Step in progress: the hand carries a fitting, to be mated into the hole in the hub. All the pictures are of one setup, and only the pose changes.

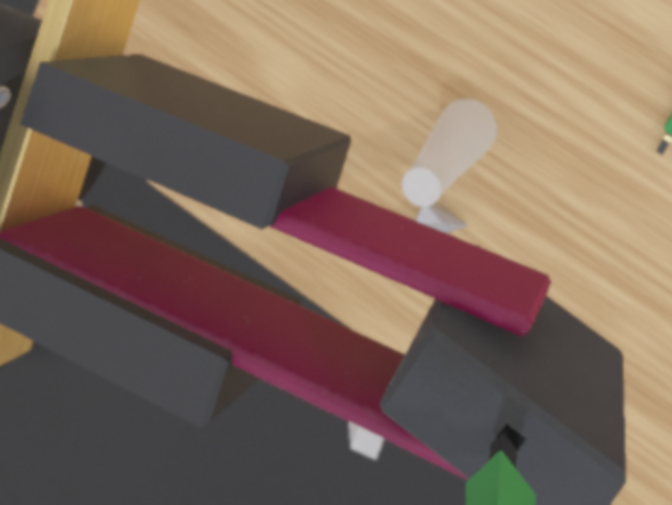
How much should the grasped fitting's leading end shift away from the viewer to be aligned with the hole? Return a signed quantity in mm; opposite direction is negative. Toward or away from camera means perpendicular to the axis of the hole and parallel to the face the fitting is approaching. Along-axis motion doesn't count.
-1
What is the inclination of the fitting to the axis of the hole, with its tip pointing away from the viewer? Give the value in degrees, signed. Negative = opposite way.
10
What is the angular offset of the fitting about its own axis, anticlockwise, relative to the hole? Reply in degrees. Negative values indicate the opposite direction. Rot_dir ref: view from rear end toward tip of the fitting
-15
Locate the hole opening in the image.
[510, 438]

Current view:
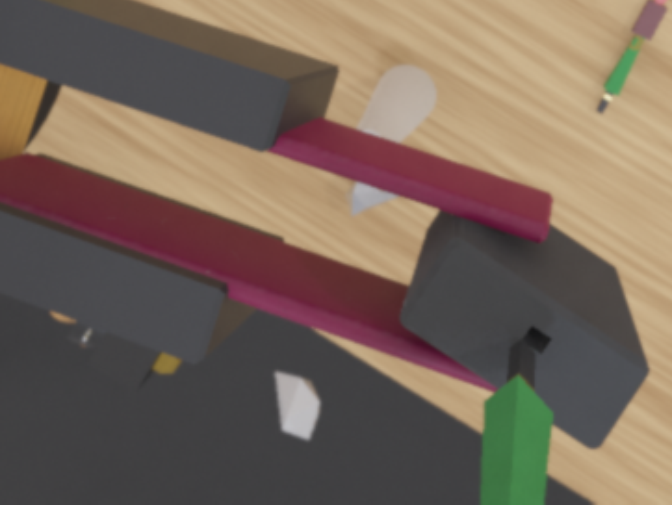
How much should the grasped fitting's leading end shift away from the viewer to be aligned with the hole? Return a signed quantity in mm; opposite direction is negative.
-1
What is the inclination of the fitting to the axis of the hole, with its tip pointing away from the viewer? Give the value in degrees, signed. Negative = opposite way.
-8
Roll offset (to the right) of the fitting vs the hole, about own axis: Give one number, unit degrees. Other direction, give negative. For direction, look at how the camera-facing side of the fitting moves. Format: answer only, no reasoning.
16
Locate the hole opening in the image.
[536, 339]

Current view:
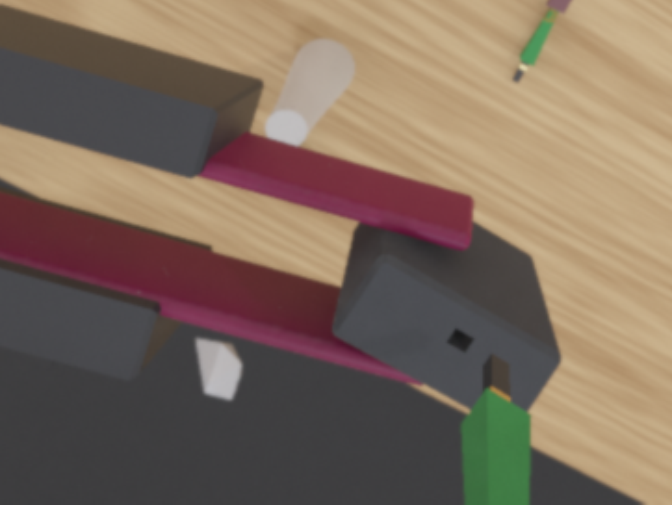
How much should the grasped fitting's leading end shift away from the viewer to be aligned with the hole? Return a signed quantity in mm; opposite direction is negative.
3
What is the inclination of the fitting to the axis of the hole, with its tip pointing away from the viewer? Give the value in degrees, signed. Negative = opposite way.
0
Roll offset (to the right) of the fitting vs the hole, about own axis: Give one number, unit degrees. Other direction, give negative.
0
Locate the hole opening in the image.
[460, 340]

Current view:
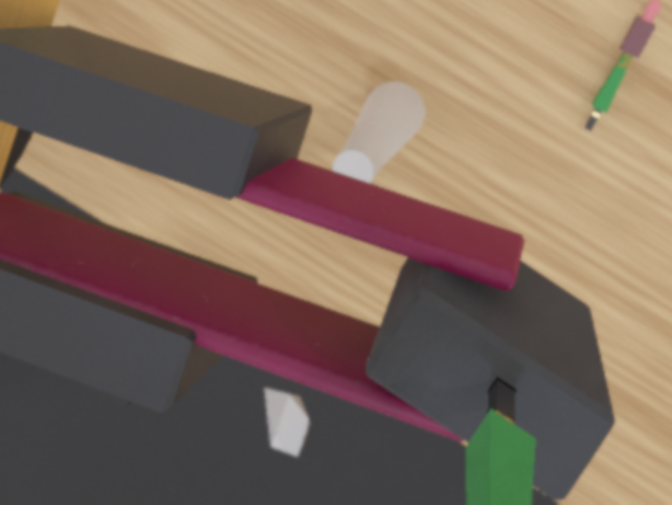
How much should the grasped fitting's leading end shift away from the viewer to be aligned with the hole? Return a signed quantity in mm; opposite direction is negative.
0
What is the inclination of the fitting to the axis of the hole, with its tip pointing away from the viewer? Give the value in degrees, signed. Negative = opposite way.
0
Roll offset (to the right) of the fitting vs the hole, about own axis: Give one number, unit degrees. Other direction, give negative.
0
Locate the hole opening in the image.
[501, 391]

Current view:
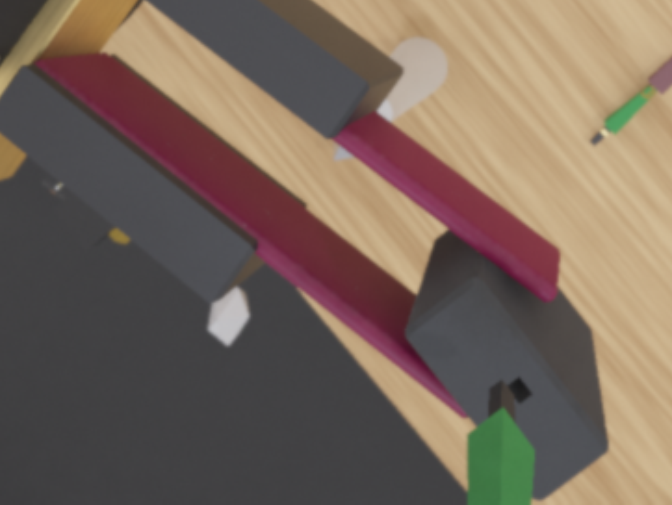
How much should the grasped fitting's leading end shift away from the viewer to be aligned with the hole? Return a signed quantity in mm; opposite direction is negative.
6
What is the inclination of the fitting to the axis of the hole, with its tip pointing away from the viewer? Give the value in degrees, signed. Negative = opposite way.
2
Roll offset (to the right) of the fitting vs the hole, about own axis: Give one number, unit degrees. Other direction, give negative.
2
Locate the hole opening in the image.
[519, 390]

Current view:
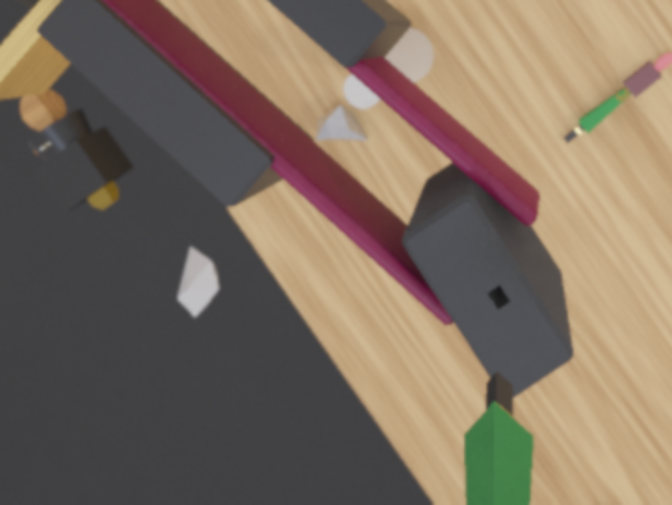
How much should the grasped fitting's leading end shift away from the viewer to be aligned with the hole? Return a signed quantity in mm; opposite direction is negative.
-1
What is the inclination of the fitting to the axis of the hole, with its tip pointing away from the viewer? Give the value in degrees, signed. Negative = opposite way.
-2
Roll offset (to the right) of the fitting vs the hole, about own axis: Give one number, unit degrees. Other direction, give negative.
-14
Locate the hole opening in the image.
[498, 297]

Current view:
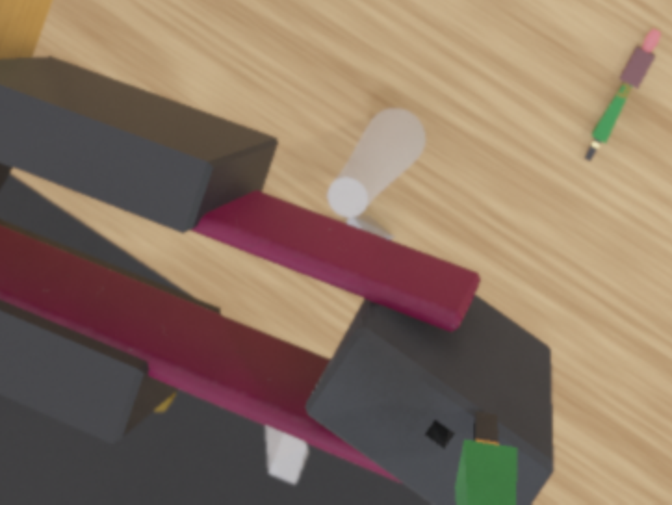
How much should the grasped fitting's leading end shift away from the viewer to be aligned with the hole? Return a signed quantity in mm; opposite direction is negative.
4
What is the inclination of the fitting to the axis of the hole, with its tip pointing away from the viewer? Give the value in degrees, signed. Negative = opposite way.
4
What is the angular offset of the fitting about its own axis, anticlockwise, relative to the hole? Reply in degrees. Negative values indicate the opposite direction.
24
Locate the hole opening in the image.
[439, 434]

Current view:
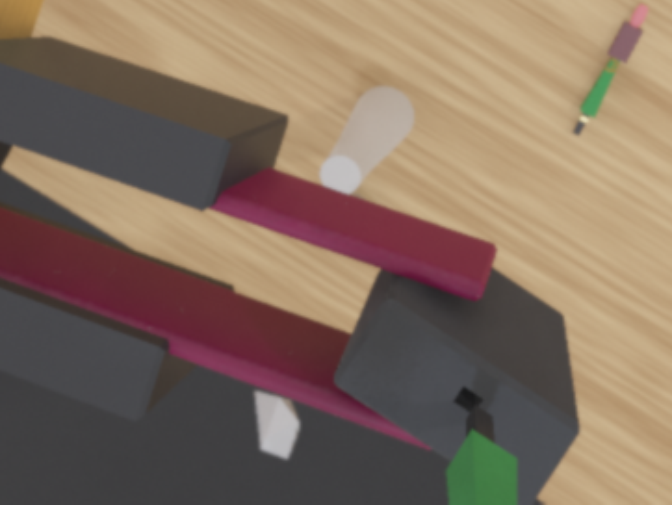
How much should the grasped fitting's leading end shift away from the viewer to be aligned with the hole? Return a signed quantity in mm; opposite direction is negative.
-1
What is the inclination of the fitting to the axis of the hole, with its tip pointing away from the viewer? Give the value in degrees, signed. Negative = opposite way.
4
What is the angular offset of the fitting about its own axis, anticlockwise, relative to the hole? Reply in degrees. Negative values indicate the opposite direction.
0
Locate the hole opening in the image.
[468, 400]
